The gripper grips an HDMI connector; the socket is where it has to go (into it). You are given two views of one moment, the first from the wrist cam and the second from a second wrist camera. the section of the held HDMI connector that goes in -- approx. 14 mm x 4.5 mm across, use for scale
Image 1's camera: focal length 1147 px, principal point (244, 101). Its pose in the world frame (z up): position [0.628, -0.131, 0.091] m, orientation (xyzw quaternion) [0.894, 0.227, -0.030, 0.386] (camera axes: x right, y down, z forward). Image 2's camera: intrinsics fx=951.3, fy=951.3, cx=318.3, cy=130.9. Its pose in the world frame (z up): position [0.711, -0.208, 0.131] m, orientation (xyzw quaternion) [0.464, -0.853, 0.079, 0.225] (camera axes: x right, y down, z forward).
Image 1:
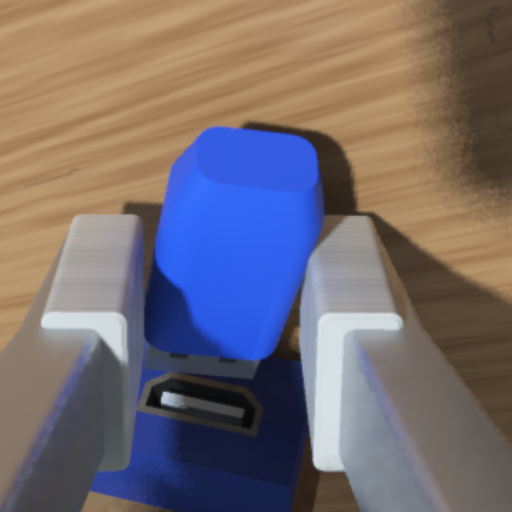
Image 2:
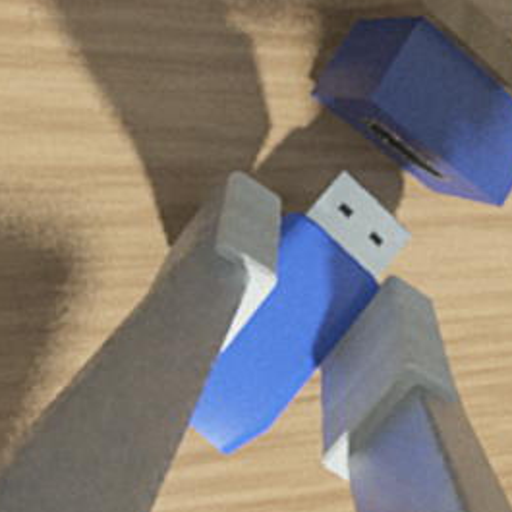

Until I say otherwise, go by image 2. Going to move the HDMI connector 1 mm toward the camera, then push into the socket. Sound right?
No. Tilt the HDMI connector's back end 8.2° right and 5.1° away from the camera, pivoting on its tip. Turn it 13.7° clockwise, as seen from its back end. Then make that move, and push it straight in.
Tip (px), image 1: (198, 359)
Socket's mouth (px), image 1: (202, 401)
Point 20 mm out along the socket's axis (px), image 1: (201, 313)
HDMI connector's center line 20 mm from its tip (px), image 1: (224, 270)
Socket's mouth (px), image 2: (404, 150)
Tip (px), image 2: (373, 202)
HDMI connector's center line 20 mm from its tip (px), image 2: (286, 307)
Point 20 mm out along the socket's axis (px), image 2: (333, 265)
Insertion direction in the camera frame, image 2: [0.52, -0.83, 0.20]
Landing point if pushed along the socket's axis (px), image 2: (404, 151)
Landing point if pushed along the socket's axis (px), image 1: (199, 397)

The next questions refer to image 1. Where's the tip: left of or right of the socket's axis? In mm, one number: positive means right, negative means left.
0
